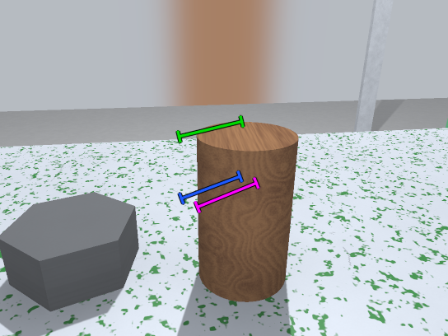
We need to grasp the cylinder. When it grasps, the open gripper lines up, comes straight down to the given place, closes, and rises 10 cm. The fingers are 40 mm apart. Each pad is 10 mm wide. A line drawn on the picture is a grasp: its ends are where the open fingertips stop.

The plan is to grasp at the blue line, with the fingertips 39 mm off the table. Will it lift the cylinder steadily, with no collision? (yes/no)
no
